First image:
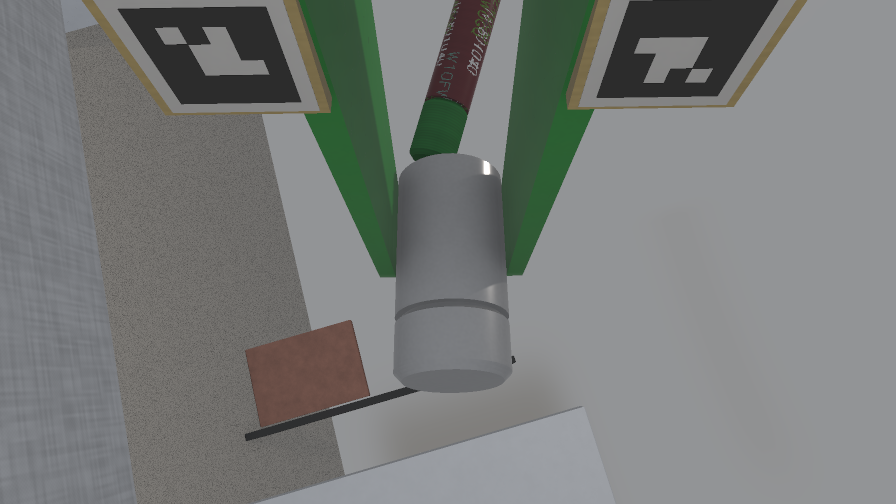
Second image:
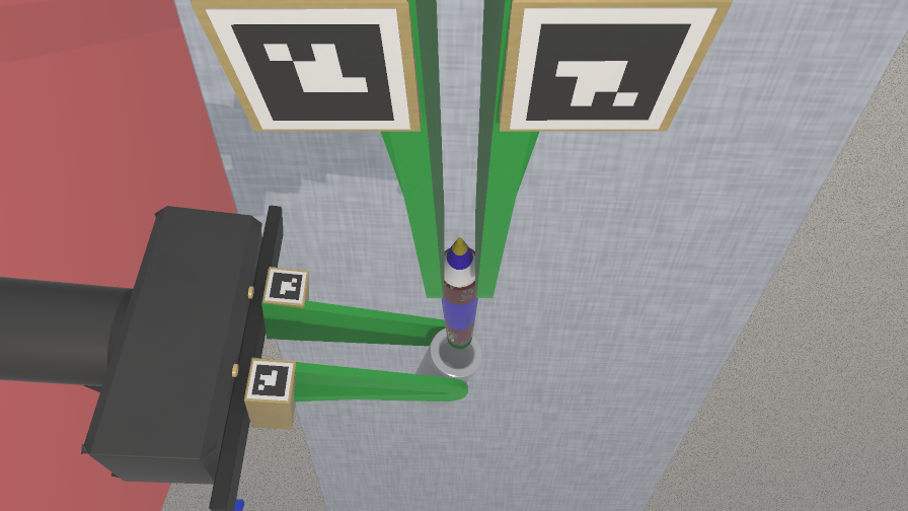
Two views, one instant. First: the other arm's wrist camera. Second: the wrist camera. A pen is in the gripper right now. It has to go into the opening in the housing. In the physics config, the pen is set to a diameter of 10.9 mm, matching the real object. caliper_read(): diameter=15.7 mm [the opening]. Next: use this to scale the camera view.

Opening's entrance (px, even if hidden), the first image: [449, 181]
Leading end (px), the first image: [430, 162]
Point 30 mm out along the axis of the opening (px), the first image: [448, 80]
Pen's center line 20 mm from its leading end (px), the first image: [452, 85]
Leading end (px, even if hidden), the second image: [459, 336]
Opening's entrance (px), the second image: [457, 351]
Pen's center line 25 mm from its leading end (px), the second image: [459, 328]
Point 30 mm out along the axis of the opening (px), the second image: [475, 322]
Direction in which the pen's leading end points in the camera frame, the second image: [0.01, 0.27, 0.96]
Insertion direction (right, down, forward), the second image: [-0.23, 0.51, 0.83]
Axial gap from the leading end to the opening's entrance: 5 mm
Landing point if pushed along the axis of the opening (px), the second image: [456, 341]
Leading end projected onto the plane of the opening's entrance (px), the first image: [430, 181]

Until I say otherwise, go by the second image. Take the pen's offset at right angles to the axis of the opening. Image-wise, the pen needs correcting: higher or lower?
Lower

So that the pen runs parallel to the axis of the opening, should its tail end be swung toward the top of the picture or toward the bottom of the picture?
Up

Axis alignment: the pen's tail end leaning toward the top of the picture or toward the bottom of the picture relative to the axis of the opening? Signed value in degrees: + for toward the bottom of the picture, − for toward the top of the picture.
+16

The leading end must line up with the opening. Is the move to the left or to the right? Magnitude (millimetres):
0 mm

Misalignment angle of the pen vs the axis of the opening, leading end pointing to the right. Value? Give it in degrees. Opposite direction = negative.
+13

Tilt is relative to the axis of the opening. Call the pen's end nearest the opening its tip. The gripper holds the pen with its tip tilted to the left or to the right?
The tip is tilted to the right.
